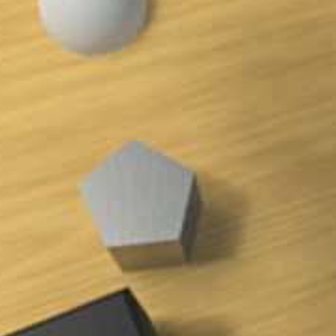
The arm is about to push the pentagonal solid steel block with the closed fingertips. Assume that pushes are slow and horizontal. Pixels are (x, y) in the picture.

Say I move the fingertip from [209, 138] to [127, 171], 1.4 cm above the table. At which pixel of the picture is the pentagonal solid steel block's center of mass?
[145, 211]

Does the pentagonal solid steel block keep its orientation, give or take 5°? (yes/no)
no
